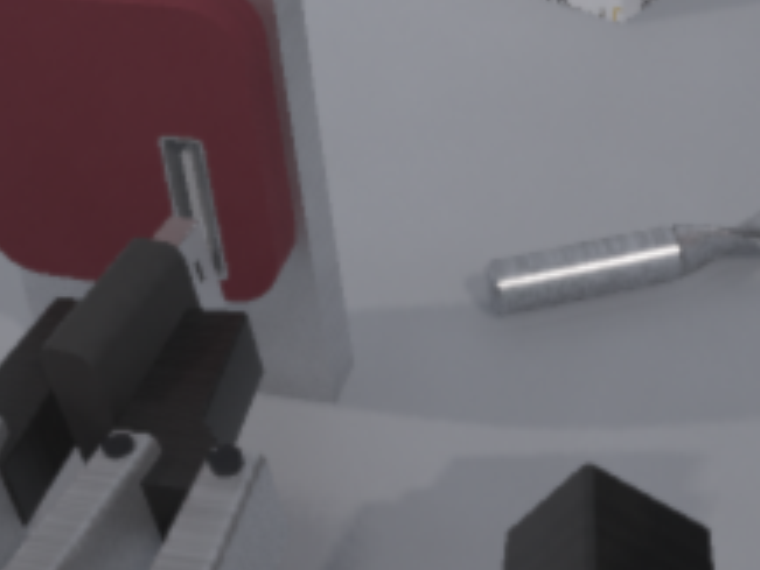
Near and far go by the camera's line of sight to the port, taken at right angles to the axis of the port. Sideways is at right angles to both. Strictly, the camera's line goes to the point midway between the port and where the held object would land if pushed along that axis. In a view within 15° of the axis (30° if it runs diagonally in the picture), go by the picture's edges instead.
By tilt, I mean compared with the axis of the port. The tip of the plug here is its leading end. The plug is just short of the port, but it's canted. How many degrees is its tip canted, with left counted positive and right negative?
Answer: -5°
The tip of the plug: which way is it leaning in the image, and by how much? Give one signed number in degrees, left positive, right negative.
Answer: -5°
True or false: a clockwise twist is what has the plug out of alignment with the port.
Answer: False
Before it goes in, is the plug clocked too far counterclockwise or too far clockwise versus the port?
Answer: counterclockwise
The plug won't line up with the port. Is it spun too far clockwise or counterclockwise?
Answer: It's spun 5° too far counterclockwise.
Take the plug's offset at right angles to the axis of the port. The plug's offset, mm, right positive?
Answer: 7.4 mm
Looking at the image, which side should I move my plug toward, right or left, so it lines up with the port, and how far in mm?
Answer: Left, 7.4 mm
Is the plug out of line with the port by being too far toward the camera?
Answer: No
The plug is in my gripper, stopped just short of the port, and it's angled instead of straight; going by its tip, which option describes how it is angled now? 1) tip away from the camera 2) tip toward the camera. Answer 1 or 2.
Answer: 2
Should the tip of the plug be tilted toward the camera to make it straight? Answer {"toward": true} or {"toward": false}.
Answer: {"toward": false}
